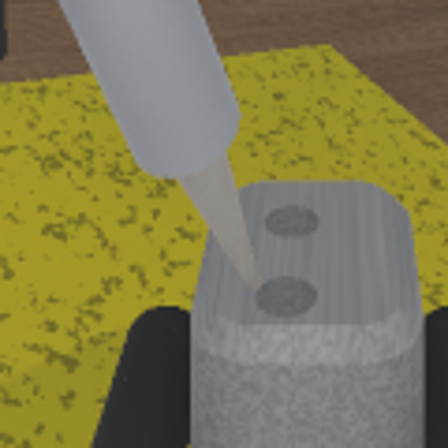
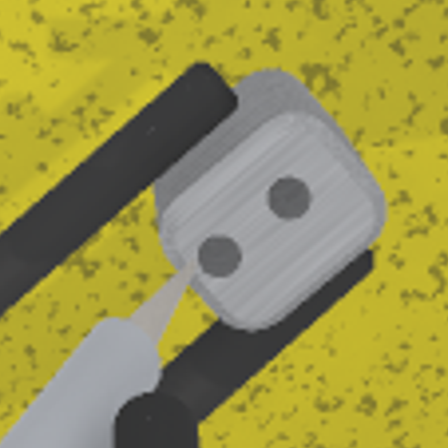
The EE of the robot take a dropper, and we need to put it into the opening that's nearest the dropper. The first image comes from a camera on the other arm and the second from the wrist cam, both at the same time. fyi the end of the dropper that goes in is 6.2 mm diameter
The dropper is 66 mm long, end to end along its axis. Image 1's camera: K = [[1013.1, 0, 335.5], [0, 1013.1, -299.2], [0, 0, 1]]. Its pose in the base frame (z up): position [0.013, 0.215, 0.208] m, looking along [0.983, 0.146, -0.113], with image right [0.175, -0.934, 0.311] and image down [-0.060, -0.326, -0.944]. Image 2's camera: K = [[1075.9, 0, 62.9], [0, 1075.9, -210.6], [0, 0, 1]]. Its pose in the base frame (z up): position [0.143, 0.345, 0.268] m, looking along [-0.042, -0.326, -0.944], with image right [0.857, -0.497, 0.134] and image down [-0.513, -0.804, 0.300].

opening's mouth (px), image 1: (286, 296)
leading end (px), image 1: (255, 286)
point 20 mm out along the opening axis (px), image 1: (285, 122)
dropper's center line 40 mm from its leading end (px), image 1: (139, 21)
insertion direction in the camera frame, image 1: [0.00, 1.00, 0.06]
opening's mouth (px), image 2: (219, 256)
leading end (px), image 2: (193, 263)
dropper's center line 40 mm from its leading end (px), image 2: (75, 422)
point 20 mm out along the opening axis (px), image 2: (235, 321)
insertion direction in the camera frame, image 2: [0.03, -0.03, 1.00]
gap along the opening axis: 3.3 mm
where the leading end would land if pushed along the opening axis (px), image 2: (191, 253)
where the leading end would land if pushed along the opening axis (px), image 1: (255, 314)
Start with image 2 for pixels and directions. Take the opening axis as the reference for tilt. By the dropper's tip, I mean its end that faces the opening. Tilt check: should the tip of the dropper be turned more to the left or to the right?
left
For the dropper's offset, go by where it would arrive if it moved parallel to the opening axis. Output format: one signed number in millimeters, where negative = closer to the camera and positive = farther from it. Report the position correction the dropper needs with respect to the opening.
1.3
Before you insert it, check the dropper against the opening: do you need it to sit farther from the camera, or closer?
Farther
